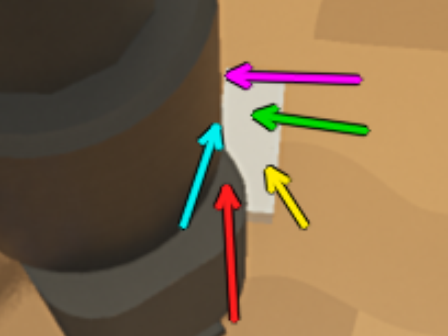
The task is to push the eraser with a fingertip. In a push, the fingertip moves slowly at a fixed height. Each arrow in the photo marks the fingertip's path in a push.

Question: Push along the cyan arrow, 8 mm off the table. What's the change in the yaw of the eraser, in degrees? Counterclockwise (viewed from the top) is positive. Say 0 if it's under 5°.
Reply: 0
